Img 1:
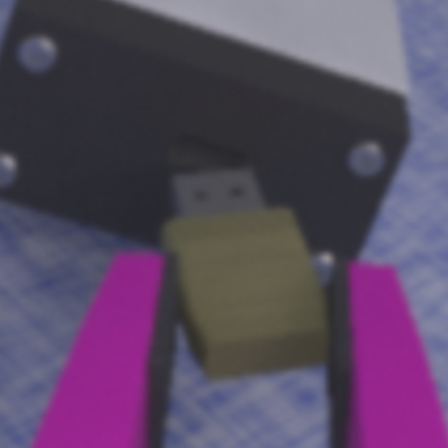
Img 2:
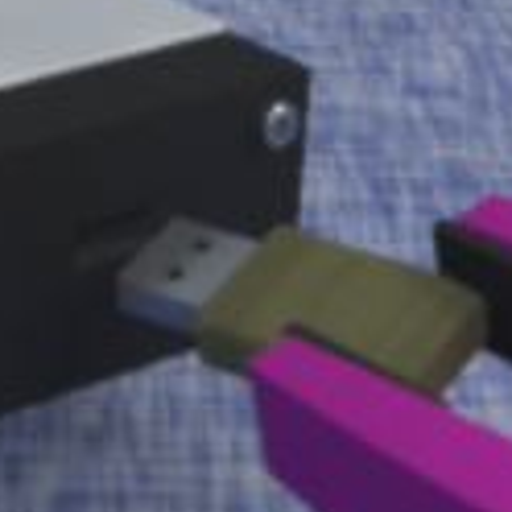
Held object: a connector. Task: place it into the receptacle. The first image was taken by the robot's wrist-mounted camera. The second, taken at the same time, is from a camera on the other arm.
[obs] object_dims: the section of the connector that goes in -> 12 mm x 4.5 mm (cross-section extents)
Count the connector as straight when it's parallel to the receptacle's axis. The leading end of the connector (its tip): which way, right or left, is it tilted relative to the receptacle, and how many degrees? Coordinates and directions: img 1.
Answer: Left, 15°
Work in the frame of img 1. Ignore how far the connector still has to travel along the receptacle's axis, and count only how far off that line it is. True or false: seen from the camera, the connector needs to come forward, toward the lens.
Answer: True
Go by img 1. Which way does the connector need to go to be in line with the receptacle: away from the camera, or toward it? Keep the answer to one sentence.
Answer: It needs to go toward the camera.
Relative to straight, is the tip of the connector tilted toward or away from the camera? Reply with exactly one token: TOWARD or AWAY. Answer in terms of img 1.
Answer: TOWARD
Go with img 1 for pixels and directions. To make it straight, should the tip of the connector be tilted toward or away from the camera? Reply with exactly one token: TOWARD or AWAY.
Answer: AWAY
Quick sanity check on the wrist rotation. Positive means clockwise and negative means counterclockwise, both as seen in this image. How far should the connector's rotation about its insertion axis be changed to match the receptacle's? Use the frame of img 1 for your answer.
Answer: 17°
